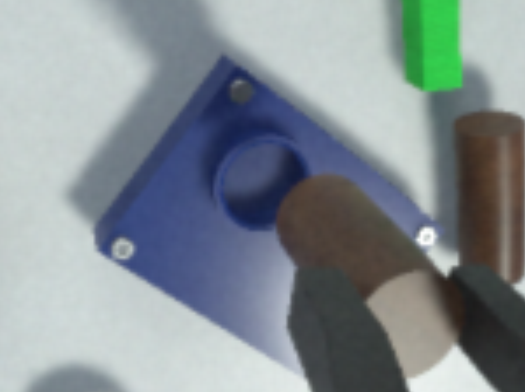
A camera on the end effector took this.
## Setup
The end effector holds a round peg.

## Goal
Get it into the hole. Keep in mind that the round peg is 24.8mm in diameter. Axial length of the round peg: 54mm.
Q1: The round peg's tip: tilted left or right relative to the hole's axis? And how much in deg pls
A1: 0°

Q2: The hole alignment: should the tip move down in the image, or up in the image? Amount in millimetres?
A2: down, 3.2 mm

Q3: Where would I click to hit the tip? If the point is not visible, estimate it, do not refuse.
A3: (322, 219)

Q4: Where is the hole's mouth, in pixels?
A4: (266, 187)

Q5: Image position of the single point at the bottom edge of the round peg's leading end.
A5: (315, 264)

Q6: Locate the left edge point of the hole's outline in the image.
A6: (224, 186)

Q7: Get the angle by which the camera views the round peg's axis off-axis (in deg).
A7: 30°

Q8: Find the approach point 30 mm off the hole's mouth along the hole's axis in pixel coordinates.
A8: (297, 228)

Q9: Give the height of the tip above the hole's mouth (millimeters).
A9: 31.9 mm

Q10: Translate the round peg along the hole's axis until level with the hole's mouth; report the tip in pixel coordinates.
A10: (286, 176)

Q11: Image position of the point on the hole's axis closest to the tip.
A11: (299, 231)
